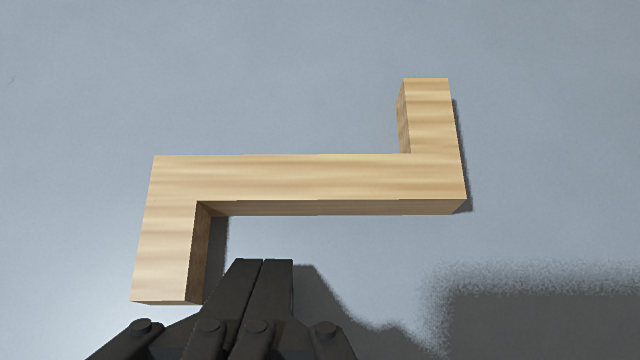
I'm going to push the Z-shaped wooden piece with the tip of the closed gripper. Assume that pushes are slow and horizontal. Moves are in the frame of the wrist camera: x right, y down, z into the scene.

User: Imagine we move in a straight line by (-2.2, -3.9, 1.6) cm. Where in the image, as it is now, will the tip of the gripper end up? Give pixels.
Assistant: (212, 175)

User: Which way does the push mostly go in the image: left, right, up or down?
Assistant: up

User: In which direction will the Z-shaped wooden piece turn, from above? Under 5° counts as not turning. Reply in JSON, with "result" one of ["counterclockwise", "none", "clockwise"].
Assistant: {"result": "clockwise"}
